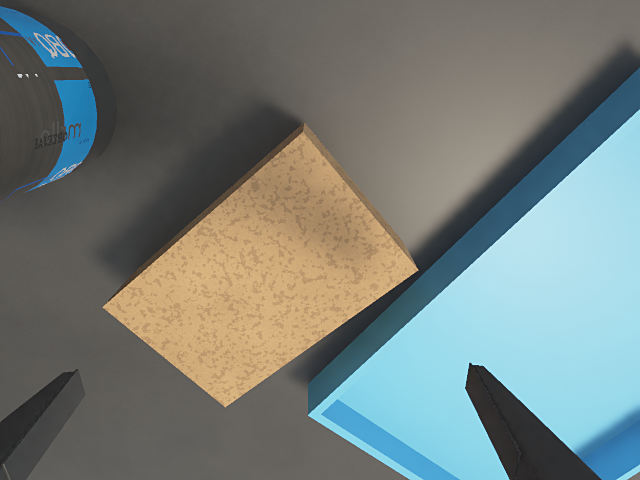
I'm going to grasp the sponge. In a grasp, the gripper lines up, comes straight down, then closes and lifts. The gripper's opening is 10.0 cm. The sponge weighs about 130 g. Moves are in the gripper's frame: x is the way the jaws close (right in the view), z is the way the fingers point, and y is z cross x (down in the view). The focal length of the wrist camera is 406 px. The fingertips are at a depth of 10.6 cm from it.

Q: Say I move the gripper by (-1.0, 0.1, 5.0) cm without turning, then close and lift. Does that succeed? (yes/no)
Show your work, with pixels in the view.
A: Open fingertips: (124, 290) and (392, 287)
Their height above the table: 2.1 cm
Way in: a finger hits the sponge at (119, 307).
Answer: no
